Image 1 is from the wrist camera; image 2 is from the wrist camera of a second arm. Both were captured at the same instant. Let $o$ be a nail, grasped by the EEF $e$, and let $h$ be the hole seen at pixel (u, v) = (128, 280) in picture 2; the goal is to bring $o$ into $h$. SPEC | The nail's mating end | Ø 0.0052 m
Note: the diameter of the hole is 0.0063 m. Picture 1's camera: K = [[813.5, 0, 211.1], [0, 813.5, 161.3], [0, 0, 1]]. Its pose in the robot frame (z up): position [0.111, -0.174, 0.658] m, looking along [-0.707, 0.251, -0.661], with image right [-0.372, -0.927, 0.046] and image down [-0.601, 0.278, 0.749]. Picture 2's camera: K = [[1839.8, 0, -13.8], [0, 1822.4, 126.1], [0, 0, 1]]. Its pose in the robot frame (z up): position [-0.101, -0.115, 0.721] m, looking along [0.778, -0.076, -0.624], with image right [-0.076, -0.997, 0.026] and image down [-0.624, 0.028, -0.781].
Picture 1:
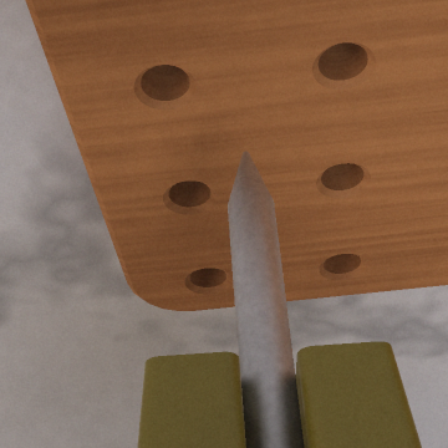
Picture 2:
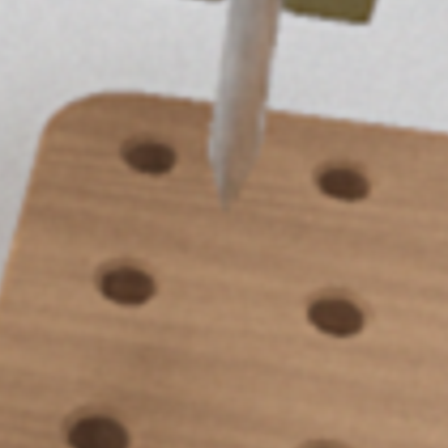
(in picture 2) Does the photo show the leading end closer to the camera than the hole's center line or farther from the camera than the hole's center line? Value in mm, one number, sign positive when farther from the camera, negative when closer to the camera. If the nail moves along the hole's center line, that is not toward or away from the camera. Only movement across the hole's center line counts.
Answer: -1
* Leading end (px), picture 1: (245, 153)
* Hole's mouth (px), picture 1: (165, 87)
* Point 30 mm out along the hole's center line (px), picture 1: (167, 287)
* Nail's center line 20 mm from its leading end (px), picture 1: (260, 300)
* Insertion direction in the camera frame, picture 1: [-0.05, -0.75, 0.66]
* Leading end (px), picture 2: (225, 209)
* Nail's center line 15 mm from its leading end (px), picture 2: (241, 98)
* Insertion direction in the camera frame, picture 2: [-0.03, 0.78, 0.62]
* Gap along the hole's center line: 12 mm
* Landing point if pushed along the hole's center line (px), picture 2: (213, 295)
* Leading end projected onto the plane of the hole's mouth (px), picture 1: (238, 80)
